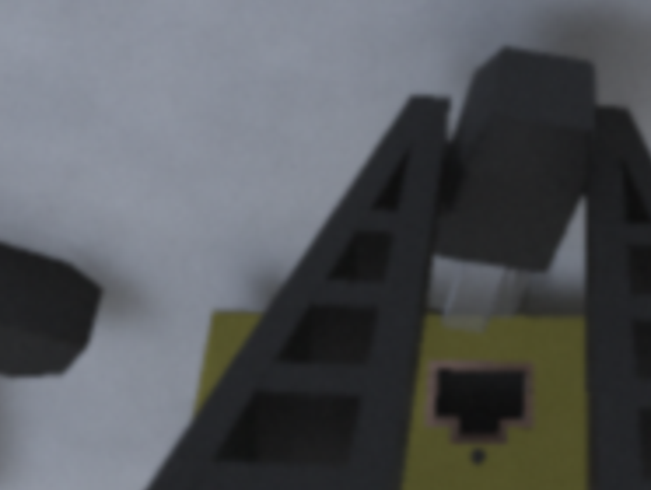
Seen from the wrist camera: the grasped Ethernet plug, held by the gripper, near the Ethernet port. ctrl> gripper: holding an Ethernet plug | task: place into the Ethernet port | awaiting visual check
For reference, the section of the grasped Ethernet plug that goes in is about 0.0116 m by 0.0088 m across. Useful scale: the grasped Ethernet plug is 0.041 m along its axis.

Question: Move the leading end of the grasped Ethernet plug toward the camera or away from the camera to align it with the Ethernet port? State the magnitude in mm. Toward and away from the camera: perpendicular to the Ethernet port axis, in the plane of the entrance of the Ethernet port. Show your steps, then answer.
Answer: Leading end at (466, 289), Ethernet port at (480, 393)
Gap along the axis ≈ 21.9 mm
Pushed straight in, it lands at (463, 375)
Its miss has a component of 17.8 px away from the camera
Scale that way ≈ 7.22 px/mm
Offset = 17.8 / 7.22 = 2.5 mm
Answer: toward, 2.5 mm
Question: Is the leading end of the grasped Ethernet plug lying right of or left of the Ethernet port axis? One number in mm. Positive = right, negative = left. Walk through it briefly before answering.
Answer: Leading end at (466, 289), Ethernet port at (480, 393)
Gap along the axis ≈ 21.9 mm
Pushed straight in, it lands at (463, 375)
Its miss has a component of 17.3 px left
Scale that way ≈ 7.61 px/mm
Offset = 17.3 / 7.61 = 2.3 mm
Answer: -2.3
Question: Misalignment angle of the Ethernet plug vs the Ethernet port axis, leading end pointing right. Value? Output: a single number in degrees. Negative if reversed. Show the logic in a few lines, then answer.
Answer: Leading end at (466, 289)
30 mm back along its center line: (522, 147)
If it were straight, that would be at (470, 144)
The difference has a component of 52.4 px right
At about 9.22 px/mm, that's 52.4 / 9.22 = 5.7 mm
Its rear end leans asin(5.7 / 30) = 11° that way, so its leading end points left
Answer: -11
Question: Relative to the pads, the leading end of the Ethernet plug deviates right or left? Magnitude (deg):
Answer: left, 11 degrees
